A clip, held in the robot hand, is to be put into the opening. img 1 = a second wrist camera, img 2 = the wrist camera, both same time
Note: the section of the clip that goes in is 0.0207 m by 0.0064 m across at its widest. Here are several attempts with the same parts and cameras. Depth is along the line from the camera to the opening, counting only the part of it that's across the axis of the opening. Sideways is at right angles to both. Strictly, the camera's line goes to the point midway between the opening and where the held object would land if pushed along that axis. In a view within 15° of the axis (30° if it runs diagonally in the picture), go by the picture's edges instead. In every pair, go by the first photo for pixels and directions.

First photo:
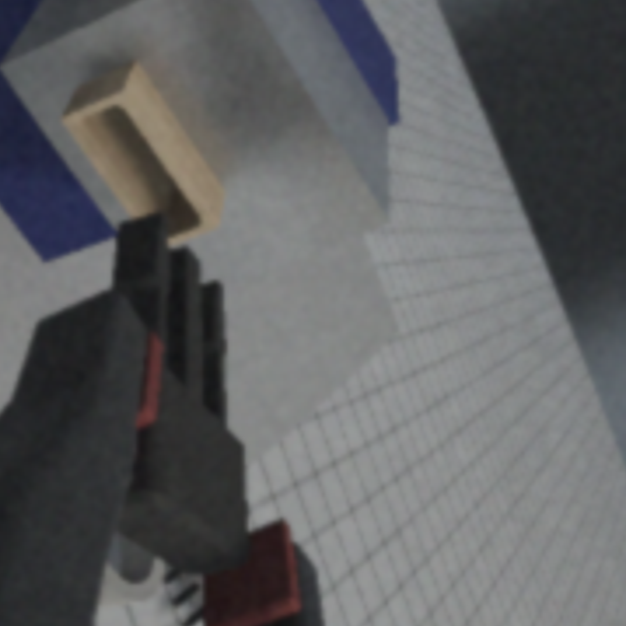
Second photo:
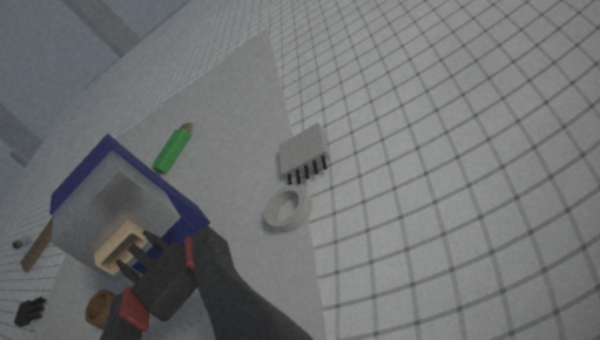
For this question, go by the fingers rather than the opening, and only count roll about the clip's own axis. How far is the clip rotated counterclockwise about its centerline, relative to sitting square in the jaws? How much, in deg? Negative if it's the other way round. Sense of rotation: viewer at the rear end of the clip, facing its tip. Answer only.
-7
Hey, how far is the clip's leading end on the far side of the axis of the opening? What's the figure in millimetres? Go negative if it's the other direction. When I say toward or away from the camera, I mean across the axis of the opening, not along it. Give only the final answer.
5
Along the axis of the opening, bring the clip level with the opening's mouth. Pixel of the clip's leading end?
[182, 215]

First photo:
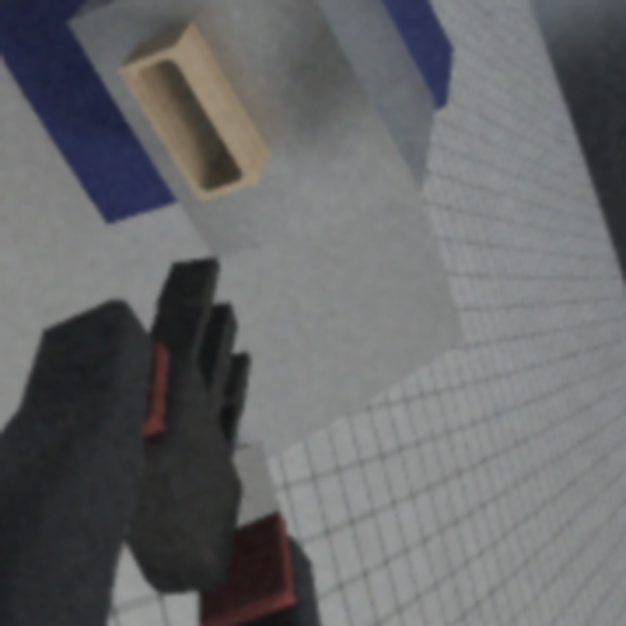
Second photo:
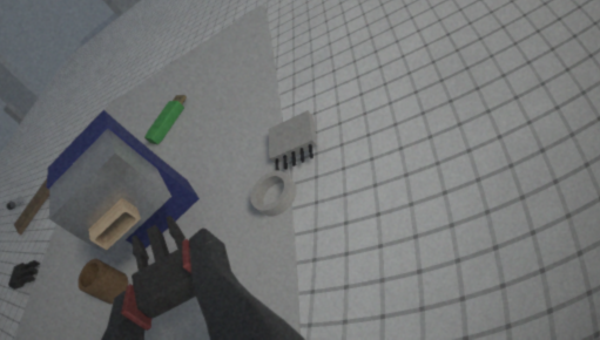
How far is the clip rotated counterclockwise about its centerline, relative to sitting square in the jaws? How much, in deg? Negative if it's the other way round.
-15
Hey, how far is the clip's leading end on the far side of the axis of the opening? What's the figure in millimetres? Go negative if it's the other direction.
13
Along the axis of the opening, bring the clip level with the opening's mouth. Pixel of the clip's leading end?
[247, 228]

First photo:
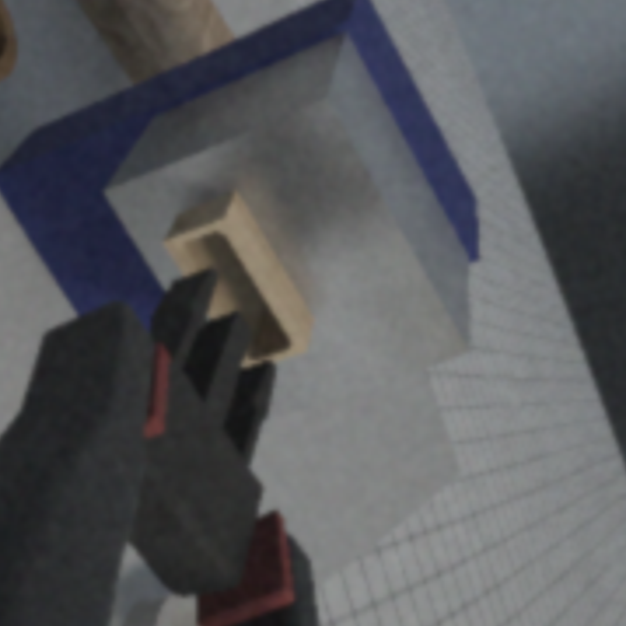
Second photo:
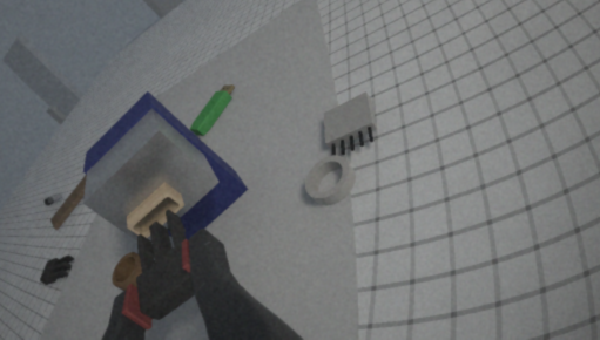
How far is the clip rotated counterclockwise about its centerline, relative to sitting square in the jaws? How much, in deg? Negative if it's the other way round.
0
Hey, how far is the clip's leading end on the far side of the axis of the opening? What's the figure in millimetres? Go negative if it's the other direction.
0
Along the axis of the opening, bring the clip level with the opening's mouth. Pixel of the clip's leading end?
[235, 298]

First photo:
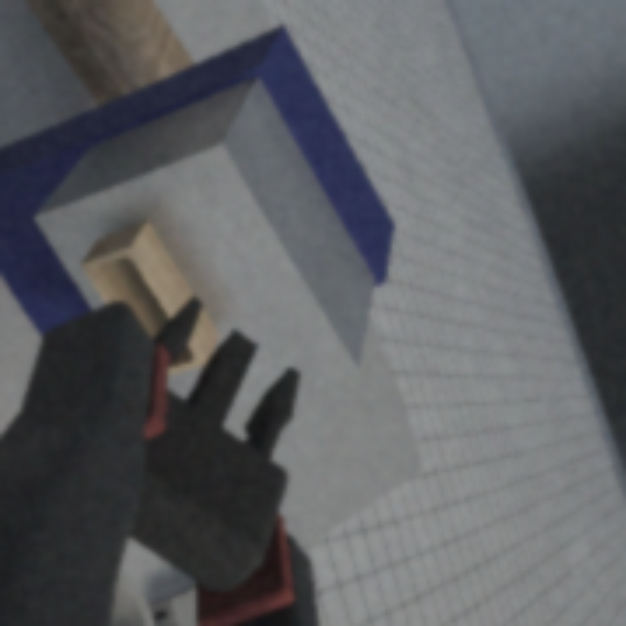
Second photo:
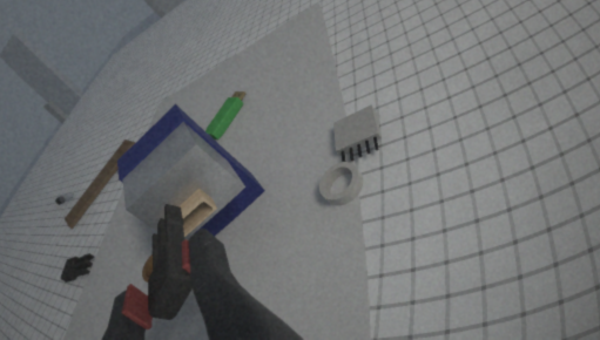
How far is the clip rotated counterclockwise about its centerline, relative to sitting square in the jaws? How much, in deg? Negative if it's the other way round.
27
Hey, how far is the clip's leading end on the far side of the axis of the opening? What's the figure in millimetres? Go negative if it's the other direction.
-17
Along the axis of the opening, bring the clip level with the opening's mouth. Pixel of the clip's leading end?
[261, 275]
